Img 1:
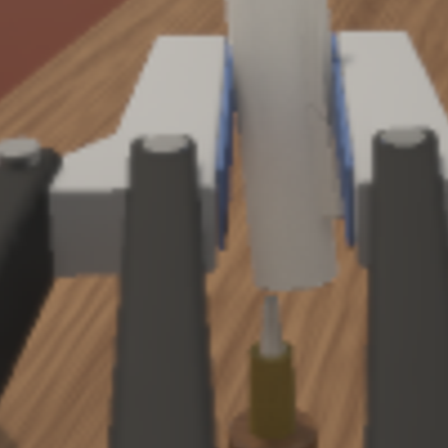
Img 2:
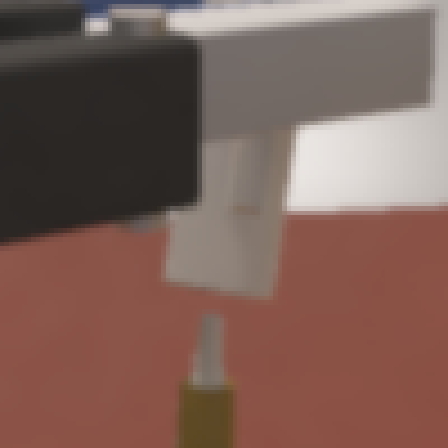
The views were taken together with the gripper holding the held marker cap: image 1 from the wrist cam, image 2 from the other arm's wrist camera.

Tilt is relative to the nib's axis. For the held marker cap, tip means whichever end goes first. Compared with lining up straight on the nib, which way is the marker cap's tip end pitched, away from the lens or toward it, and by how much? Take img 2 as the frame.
Toward the lens, 12°

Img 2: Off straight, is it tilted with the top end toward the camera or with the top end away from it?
Top away

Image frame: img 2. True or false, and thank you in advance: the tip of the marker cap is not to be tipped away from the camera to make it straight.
False

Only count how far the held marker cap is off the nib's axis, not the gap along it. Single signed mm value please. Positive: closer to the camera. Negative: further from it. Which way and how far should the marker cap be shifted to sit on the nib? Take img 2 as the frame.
-3.6

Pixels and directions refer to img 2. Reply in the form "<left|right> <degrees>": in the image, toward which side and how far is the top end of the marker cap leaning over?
right 6
